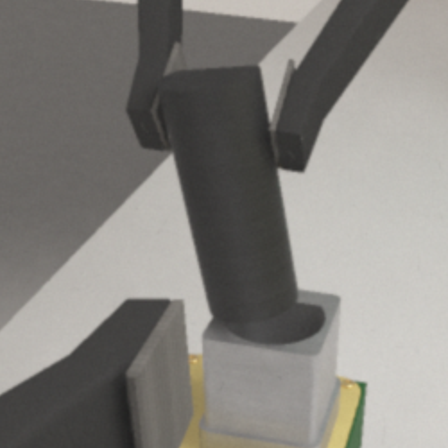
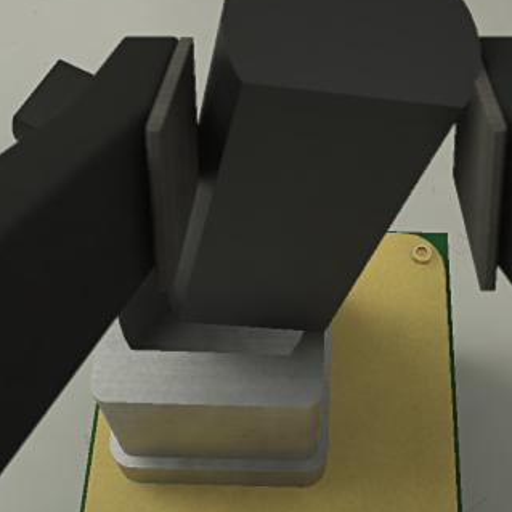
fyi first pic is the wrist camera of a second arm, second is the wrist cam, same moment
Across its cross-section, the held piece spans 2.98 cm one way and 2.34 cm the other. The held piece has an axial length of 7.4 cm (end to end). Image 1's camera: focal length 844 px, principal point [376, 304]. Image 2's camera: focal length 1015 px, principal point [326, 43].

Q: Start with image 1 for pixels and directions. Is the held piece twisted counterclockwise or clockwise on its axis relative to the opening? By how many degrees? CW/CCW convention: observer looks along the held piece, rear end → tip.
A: Counterclockwise, 1°

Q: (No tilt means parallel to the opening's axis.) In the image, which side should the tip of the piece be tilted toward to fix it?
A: Left

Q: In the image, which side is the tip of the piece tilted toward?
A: Right

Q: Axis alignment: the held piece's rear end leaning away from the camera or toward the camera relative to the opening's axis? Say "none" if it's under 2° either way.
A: Away

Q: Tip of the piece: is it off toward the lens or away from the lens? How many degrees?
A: Toward the lens, 3°

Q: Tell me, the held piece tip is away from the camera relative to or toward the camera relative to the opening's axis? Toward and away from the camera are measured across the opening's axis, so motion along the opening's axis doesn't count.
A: Away

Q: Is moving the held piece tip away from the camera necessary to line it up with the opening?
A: No
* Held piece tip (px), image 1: [253, 299]
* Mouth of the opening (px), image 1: [274, 315]
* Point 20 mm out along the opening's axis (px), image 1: [275, 263]
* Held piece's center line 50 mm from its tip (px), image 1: [224, 154]
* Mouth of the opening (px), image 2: [215, 292]
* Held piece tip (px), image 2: [254, 278]
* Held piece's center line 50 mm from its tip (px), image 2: [312, 134]
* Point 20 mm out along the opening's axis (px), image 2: [207, 244]
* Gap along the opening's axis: 5.4 mm
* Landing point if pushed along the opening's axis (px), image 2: [255, 290]
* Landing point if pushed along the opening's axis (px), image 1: [253, 313]

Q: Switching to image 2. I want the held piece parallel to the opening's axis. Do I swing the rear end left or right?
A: Left

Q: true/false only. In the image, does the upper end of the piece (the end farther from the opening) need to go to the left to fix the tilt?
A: true
